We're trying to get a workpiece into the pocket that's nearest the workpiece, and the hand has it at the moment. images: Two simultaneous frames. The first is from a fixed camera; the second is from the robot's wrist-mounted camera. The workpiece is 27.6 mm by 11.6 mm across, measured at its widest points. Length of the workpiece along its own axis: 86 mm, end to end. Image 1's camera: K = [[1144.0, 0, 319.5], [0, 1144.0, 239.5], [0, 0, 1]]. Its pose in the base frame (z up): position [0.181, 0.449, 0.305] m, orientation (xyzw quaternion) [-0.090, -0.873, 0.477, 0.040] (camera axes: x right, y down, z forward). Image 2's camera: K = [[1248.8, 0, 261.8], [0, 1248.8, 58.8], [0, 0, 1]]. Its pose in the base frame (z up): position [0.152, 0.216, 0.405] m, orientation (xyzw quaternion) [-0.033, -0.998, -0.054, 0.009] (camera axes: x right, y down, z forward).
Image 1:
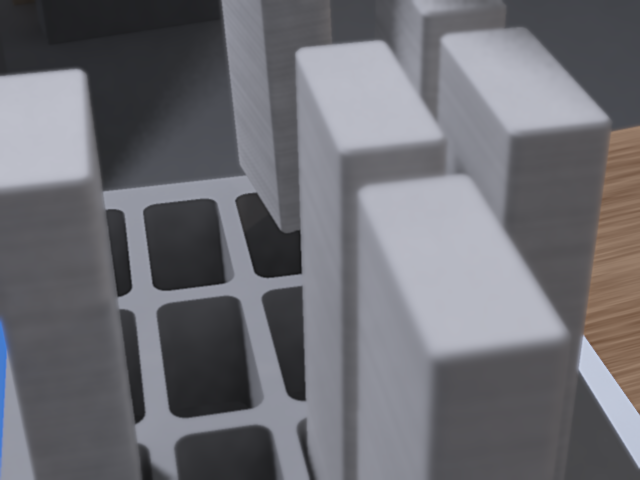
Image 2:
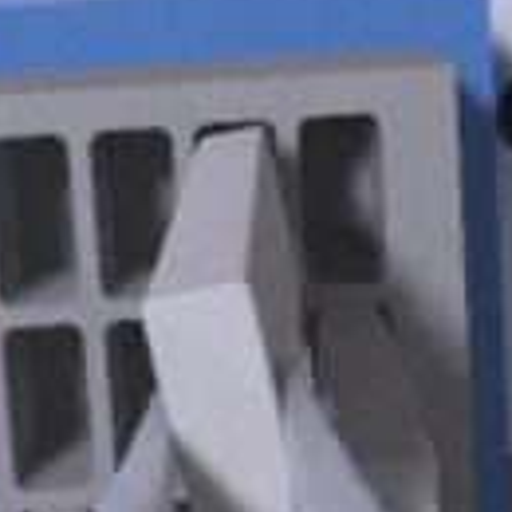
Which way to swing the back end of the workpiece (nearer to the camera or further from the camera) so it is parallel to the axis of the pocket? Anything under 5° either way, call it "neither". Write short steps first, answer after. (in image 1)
If it were straight, the workpiece would be seen about 60° from end-on
It's seen about 58° from end-on
Its back end leans 60 - 58 = 2° nearer to the camera, so its tip points further from the camera
Answer: neither

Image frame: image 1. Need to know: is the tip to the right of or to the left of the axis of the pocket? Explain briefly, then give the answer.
Tip at [288, 190], pocket at [282, 230]
Gap along the axis ≈ 7.8 mm
Pushed straight in, it lands at [289, 225]
Its miss has a component of 7.6 px to the right
Scale that way ≈ 5.2 px/mm
Offset = 7.6 / 5.2 = 1.5 mm
Answer: right

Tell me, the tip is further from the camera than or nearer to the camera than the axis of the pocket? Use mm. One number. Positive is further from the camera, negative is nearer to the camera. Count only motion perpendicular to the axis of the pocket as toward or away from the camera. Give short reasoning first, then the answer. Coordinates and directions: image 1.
Image 1: tip at [288, 190], pocket at [282, 230]
Image 2: tip at [249, 209], pocket at [239, 207]
Let g be the gap along the axis, d the offset away from image 1's camera, and s the offset to the right in image 1
s ≈ 1.5 mm
In image 1 it looks 7.4 mm out along the axis: 0.85 g + 0.53 d = 7.4
In image 2 it looks 0.4 mm out along the axis: 0.22 g - 0.97 d + 0.1 s = 0.4
Solving: g = 7.8 mm, d = 1.5 mm
Answer: 1.5

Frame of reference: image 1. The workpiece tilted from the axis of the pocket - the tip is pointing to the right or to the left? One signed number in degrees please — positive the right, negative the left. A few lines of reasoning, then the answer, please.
Tip at [288, 190]
30 mm back along its center line: [276, 45]
If it were straight, that would be at [283, 42]
The difference has a component of 6.7 px to the left
At about 5.72 px/mm, that's 6.7 / 5.72 = 1.2 mm
Its back end leans asin(1.2 / 30) = 2° that way, so its tip points to the right
Answer: 2

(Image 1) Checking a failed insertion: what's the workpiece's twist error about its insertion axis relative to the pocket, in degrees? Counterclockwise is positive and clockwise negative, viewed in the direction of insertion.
9°

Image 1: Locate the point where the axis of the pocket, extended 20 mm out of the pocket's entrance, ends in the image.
[278, 137]

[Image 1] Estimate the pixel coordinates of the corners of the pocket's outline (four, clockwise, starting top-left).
[233, 194], [305, 186], [336, 269], [256, 280]

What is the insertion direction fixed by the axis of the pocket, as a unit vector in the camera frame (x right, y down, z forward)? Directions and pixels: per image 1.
[0.02, 0.84, 0.54]

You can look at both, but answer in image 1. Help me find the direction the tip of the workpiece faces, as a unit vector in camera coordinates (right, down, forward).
[0.05, 0.82, 0.57]

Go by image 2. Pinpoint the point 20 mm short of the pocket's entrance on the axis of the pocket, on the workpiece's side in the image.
[240, 235]

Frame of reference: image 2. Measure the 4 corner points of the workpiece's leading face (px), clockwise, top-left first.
[201, 140], [262, 127], [296, 276], [236, 289]

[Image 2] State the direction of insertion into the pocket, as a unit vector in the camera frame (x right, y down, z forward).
[-0.02, -0.11, 0.99]

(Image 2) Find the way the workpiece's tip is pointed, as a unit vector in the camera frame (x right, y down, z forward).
[0.02, -0.13, 0.99]

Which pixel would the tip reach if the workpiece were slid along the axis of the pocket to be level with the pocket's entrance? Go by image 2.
[248, 199]
